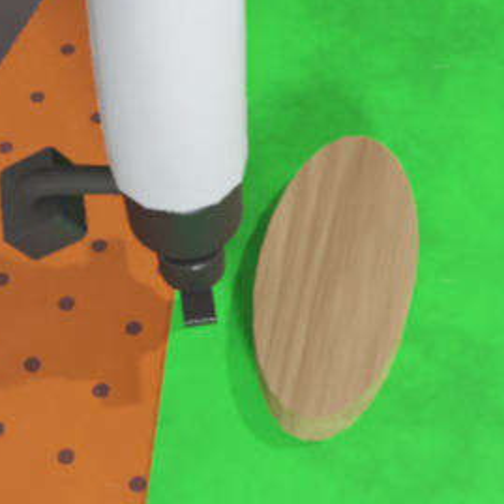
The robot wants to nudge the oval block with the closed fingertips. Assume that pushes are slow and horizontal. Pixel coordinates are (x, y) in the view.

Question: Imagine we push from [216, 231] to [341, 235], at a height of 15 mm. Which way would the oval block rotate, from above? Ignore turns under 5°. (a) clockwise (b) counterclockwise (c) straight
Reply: a
